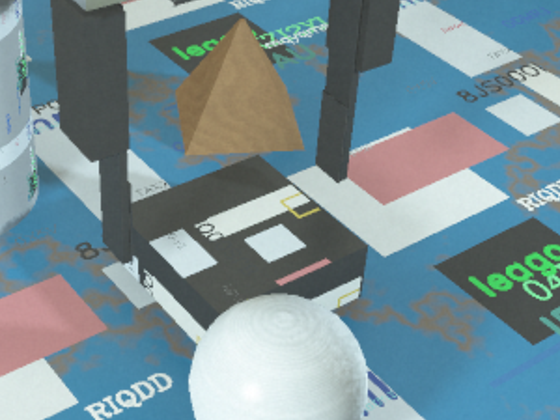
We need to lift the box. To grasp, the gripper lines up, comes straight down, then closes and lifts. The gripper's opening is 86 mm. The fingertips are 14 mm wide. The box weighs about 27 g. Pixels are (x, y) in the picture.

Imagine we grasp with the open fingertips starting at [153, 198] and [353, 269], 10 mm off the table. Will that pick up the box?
No.
